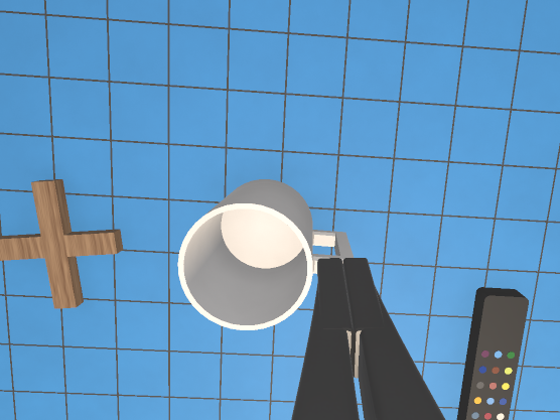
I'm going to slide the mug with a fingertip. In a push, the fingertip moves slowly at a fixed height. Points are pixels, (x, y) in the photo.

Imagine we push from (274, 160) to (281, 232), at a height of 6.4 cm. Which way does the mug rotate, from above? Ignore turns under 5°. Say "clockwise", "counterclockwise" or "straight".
clockwise
